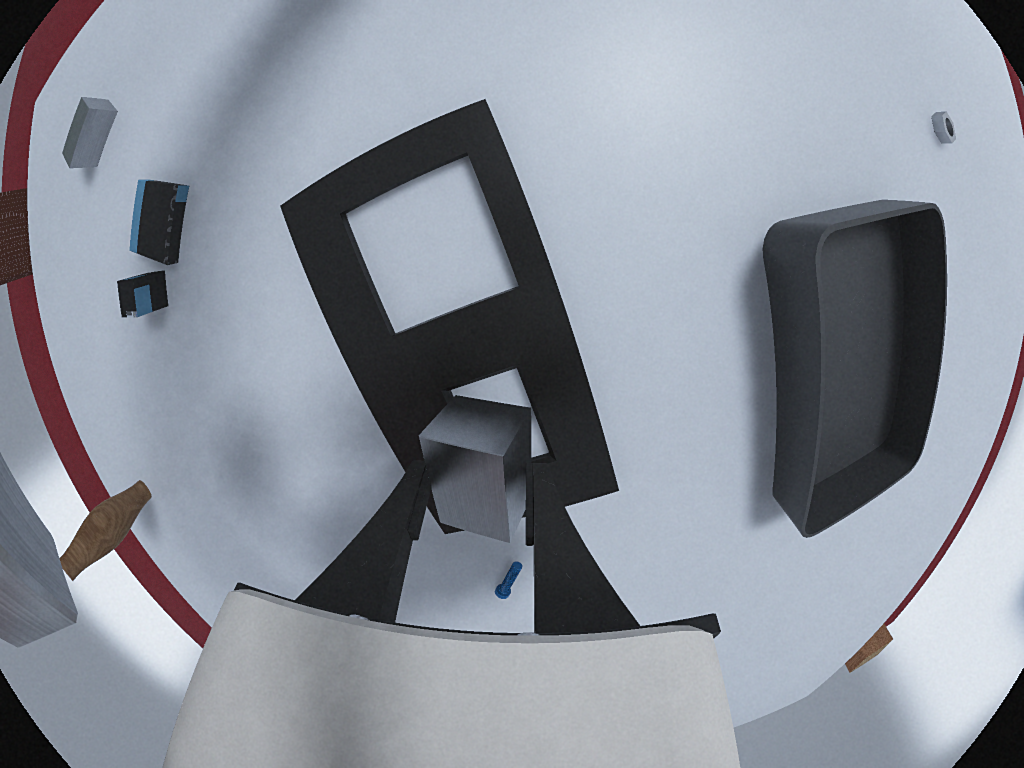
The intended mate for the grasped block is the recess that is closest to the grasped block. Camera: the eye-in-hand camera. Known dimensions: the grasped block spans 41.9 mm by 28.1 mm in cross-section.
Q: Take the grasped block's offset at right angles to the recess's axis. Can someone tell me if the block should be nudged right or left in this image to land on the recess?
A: It should be nudged right.

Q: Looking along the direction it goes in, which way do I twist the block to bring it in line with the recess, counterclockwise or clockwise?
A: Twist it 19° counterclockwise.

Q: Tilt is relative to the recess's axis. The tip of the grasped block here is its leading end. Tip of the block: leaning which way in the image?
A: Right

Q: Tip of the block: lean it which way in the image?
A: Left

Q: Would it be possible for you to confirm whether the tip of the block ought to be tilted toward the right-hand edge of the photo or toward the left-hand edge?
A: It ought to be tilted toward the left-hand edge.

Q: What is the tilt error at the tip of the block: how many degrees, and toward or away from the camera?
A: 10° toward the camera

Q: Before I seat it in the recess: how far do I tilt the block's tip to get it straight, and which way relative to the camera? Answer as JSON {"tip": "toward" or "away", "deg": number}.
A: {"tip": "away", "deg": 10}
